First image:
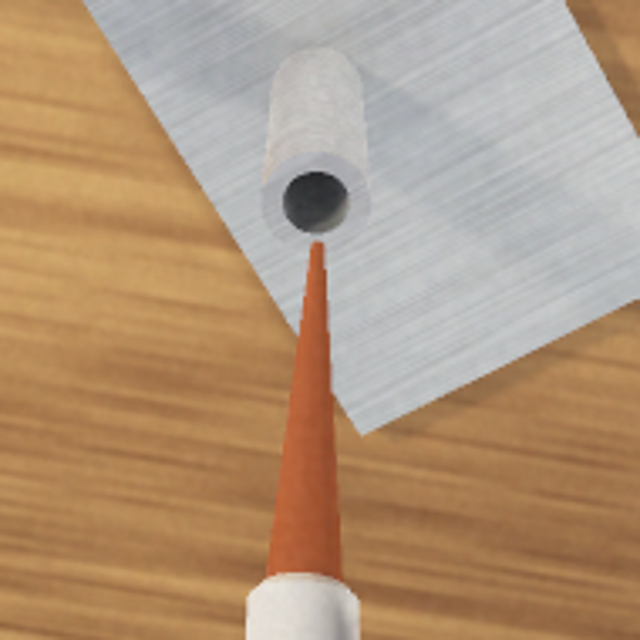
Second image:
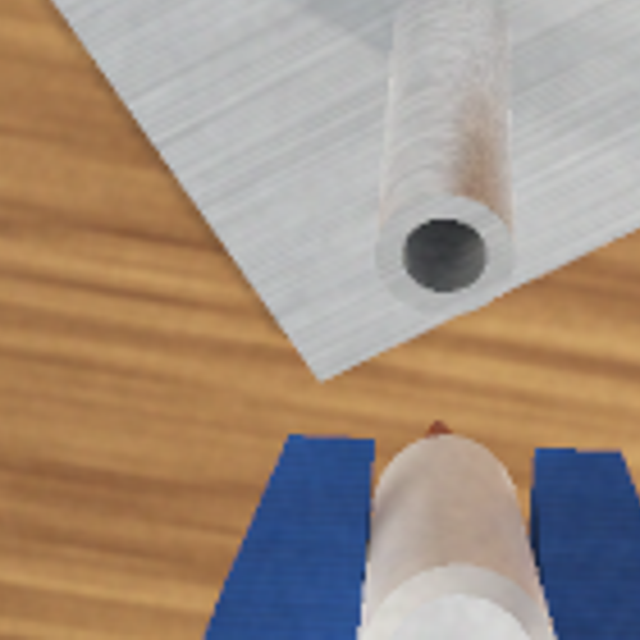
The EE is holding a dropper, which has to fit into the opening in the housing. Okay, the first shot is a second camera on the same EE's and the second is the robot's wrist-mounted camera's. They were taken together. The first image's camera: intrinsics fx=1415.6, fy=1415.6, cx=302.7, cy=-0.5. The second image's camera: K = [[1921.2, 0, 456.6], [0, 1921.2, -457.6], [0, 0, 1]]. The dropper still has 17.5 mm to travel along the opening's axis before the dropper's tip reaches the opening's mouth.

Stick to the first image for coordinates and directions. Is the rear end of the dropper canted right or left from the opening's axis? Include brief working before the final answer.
Tip at [317, 244]
30 mm back along its center line: [305, 550]
If it were straight, that would be at [317, 412]
The difference has a component of 11.3 px left
At about 12.32 px/mm, that's 11.3 / 12.32 = 0.9 mm
Its rear end leans asin(0.9 / 30) = 2° that way, so its tip points right
Answer: Left

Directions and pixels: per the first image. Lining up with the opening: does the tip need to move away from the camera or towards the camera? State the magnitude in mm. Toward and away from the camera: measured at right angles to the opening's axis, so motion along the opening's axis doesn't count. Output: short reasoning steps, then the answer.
The first image: tip at [317, 244], opening at [316, 202]
The second image: tip at [438, 429], opening at [444, 255]
Let g be the gap along the axis, d the offset away from the first image's camera, and s the offset to the right in the first image
s ≈ 0.2 mm
In the first image it looks 4.0 mm out along the axis: 0.4 g + 0.91 d = 4.0
In the second image it looks 12.9 mm out along the axis: 0.59 g - 0.81 d + 0.02 s = 12.9
Solving: g = 17.4 mm, d = -3.3 mm
Answer: Away, 3.3 mm

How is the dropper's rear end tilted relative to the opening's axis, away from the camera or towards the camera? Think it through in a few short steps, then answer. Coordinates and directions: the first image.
If it were straight, the dropper would be seen about 25° from end-on
It's seen about 58° from end-on
Its rear end leans 58 - 25 = 33° away from the camera, so its tip points towards the camera
Answer: Away
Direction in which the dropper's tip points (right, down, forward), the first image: [0.04, -0.74, 0.67]
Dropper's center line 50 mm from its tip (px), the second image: [449, 572]
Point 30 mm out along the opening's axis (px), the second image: [437, 515]
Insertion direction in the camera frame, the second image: [0.01, -0.27, 0.96]
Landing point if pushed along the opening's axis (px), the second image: [442, 288]
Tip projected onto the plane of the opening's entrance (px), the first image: [318, 175]

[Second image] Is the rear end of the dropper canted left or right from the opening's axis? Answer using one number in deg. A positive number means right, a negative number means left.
1

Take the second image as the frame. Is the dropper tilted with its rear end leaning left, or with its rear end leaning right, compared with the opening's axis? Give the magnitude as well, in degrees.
Right, 1 degree
